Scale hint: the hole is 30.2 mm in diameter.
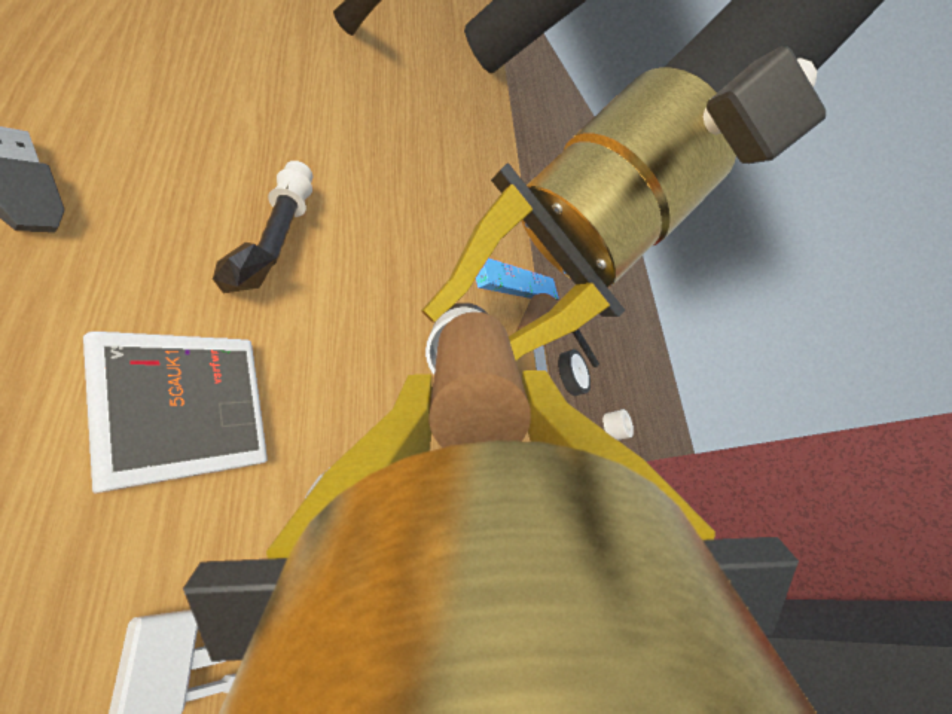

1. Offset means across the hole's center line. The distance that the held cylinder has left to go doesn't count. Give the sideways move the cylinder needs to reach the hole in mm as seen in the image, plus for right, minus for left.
-3.9 mm

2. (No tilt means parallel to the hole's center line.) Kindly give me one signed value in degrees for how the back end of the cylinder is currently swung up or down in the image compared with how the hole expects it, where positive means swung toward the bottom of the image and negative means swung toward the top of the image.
+8.8°

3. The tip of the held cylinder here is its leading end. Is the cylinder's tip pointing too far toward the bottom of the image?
No

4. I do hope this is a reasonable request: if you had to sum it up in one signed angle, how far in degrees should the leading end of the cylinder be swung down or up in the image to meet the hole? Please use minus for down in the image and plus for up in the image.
-8.8°

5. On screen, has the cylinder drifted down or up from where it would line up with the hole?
Up

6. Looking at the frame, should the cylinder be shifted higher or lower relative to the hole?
Lower
